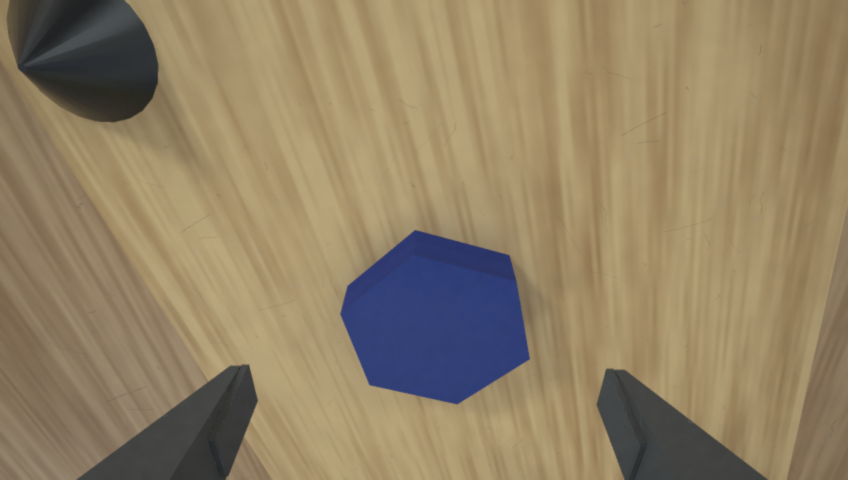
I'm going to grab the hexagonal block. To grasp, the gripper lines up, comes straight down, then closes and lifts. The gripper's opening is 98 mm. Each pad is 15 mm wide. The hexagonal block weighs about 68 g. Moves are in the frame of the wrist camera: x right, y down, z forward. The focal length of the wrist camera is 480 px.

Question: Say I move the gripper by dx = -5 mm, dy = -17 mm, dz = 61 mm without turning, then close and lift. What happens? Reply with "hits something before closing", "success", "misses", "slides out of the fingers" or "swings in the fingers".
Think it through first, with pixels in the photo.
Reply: Open fingertips: [295, 297] and [534, 300]
Their height above the table: 6 mm
Way in: clear.
The fingers overlap it by 12 mm from their tips.
Width at the pads: 72 mm
Once gripped, the pads press on it about 5° from head-on.
Weight: about 68 g
Center of mass: [437, 322], 10 mm horizontally from the middle of where it's gripped
The pads can hold that.
Answer: success
